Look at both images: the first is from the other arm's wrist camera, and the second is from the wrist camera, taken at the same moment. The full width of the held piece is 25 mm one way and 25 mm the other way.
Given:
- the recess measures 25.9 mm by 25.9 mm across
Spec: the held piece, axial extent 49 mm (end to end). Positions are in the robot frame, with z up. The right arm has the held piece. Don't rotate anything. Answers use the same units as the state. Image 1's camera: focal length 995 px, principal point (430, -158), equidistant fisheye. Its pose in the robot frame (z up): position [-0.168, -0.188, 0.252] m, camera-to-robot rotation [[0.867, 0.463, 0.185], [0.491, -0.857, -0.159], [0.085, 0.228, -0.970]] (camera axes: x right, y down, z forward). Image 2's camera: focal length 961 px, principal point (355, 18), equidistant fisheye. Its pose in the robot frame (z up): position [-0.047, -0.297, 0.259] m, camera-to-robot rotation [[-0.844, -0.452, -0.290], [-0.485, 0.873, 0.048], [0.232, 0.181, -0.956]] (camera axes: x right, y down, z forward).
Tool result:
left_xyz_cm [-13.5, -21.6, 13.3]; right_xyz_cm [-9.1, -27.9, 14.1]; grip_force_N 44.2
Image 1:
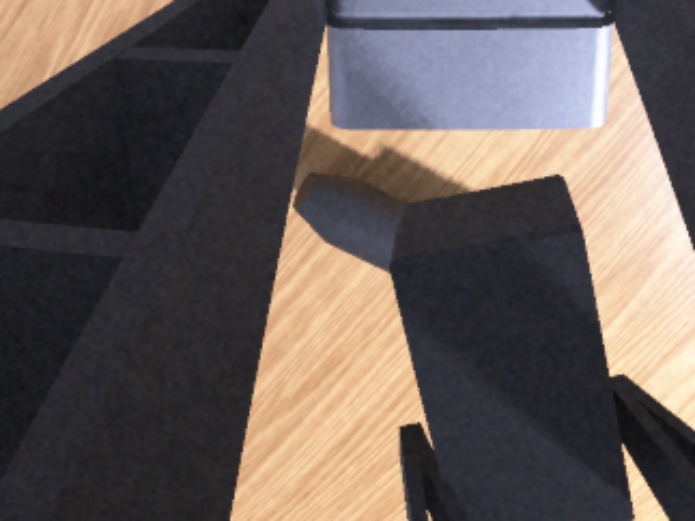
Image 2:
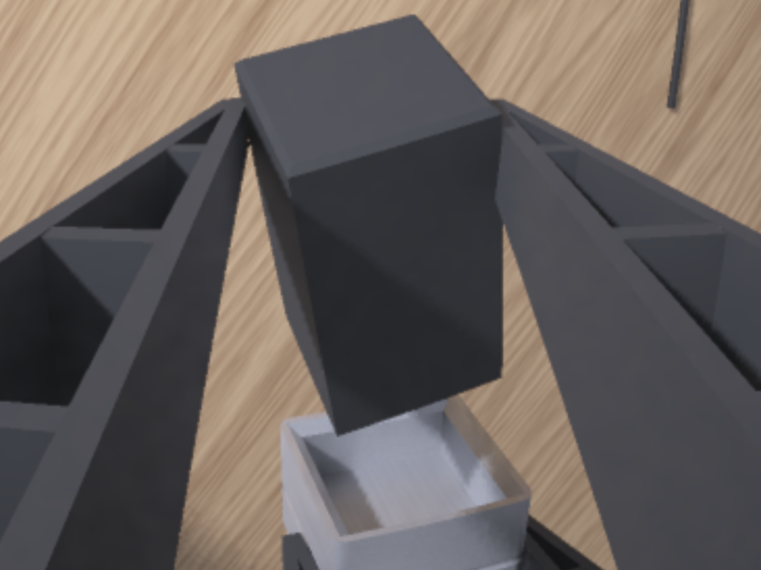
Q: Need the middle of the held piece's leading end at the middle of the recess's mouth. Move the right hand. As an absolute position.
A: [-10.4, -26.1, 14.0]
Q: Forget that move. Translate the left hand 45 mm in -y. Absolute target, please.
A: [-13.5, -26.1, 13.3]
